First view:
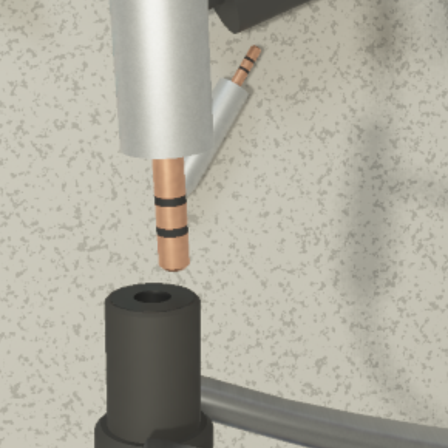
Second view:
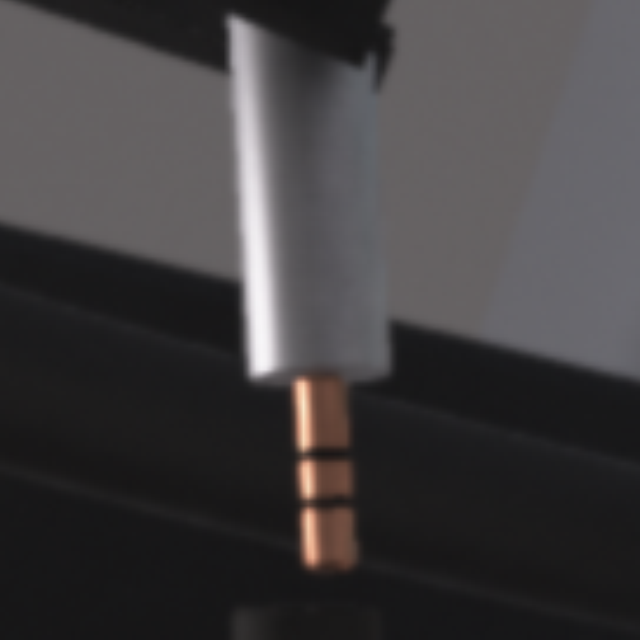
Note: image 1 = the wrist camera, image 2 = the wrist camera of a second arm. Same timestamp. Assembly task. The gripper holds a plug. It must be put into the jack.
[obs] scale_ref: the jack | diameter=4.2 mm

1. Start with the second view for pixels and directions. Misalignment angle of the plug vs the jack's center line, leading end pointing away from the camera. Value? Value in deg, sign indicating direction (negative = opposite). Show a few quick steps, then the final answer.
If it were straight, the plug would be seen about 90° from end-on
It's seen about 93° from end-on
Its rear end leans 93 - 90 = 3° away from the camera, so its leading end points toward the camera
=> -3

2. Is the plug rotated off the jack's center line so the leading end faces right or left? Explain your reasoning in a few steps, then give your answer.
Leading end at (331, 569)
30 mm back along its center line: (307, 152)
If it were straight, that would be at (329, 147)
The difference has a component of 21.7 px left
At about 13.99 px/mm, that's 21.7 / 13.99 = 1.6 mm
Its rear end leans asin(1.6 / 30) = 3° that way, so its leading end points right
=> Right

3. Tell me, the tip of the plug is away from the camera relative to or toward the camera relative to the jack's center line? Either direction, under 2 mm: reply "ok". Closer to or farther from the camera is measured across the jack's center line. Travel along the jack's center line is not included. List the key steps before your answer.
The second view: leading end at (331, 569), jack at (305, 607)
The first view: leading end at (174, 267), jack at (152, 297)
Let g be the gap along the axis, d the offset away from the second view's camera, and s the offset to the right in the second view
s ≈ 1.9 mm
In the second view it looks 2.7 mm out along the axis: 1.0 g + 0.02 d = 2.7
In the first view it looks 2.5 mm across the axis (right is positive): -1.0 d = 2.5
Solving: g = 2.8 mm, d = -2.5 mm
=> Toward
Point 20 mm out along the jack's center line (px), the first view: (150, 118)
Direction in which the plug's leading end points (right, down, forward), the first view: [0.05, 0.96, 0.28]
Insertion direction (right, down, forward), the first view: [0.00, 0.97, 0.23]
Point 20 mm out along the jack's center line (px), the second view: (303, 331)
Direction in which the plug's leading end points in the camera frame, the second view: [0.06, 1.00, 0.01]
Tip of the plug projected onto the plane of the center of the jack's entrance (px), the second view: (331, 607)
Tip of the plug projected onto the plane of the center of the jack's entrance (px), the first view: (174, 291)

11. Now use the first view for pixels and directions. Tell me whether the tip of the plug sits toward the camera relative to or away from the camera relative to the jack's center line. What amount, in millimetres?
1.9 mm away
